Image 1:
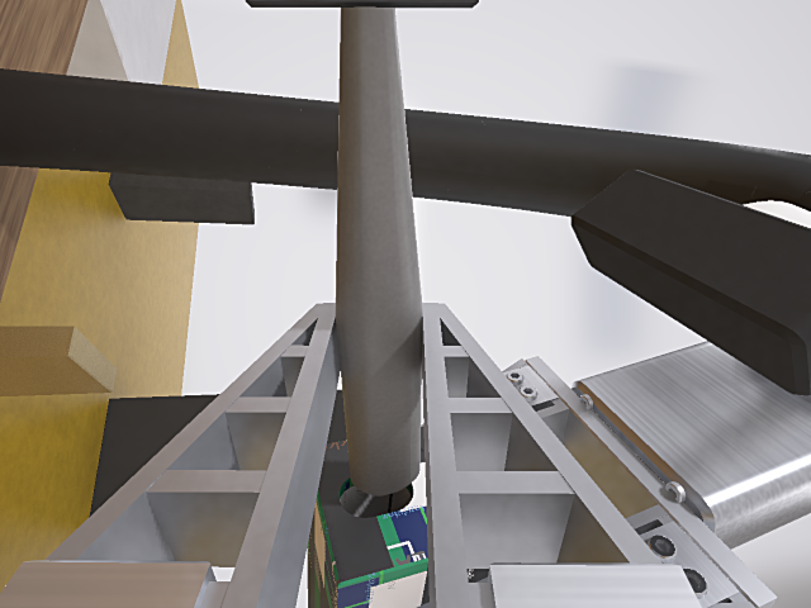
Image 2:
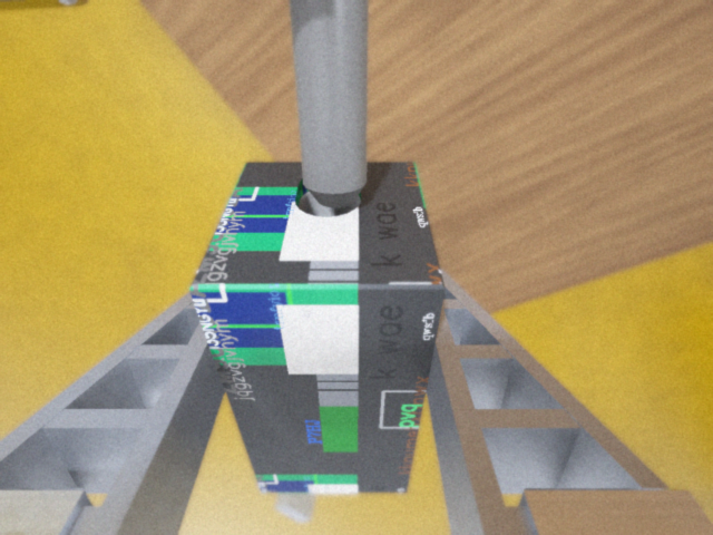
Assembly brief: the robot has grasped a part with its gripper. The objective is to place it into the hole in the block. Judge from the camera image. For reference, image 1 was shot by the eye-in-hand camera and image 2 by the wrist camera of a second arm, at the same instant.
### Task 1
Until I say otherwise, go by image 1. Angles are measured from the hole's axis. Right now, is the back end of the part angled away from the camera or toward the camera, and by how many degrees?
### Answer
Toward the camera, 2 degrees
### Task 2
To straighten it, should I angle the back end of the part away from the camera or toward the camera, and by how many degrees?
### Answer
Away from the camera, 2 degrees
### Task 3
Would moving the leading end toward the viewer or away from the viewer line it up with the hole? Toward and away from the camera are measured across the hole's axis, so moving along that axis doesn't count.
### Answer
toward
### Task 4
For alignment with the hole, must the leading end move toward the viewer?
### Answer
yes
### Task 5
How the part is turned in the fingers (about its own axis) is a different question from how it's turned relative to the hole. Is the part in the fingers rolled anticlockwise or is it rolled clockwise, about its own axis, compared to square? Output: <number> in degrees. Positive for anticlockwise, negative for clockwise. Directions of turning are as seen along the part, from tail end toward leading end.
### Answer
19
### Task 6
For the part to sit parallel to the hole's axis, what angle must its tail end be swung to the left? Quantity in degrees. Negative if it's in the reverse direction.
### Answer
-5
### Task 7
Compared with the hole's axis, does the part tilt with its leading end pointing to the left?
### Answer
no
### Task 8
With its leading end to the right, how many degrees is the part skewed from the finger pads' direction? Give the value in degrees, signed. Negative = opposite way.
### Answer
0
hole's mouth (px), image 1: (376, 492)
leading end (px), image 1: (385, 482)
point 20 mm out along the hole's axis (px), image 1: (383, 423)
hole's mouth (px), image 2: (328, 192)
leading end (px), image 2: (336, 196)
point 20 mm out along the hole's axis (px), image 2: (323, 76)
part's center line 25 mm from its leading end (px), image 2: (331, 36)
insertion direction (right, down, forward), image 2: [0.00, 0.76, 0.64]
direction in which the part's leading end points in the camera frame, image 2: [0.00, 0.83, 0.56]
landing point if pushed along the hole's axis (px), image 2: (336, 199)
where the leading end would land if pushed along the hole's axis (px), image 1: (385, 484)
